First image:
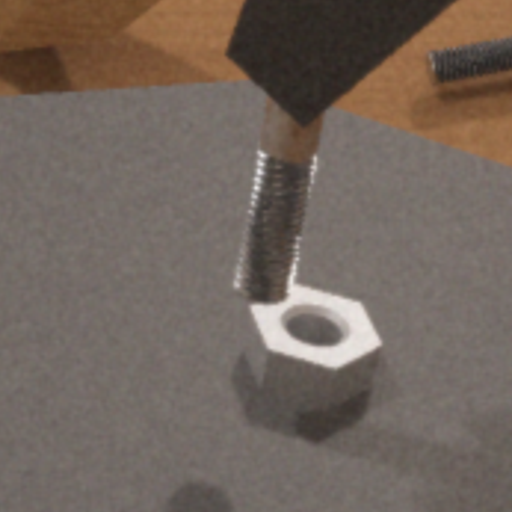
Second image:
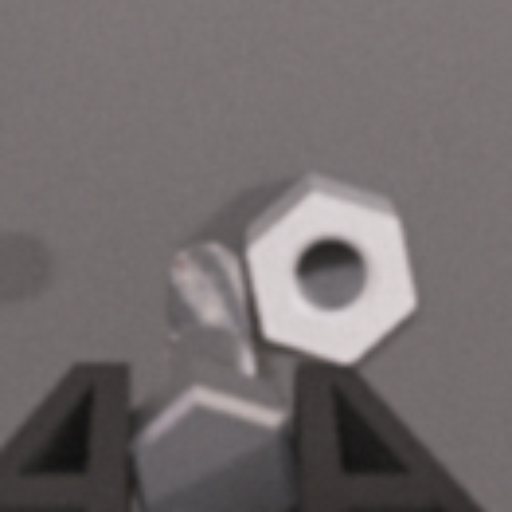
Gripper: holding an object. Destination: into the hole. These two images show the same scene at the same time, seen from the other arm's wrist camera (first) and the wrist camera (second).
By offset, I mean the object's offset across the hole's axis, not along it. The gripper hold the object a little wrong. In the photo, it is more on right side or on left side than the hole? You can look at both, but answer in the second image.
Left side

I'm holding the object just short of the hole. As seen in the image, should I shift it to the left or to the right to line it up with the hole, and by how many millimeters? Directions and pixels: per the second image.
To the right, 13.2 mm

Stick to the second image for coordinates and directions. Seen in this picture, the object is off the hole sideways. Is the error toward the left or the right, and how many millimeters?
Toward the left, 13.2 mm

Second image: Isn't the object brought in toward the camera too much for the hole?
Yes

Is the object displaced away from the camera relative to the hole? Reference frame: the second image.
No
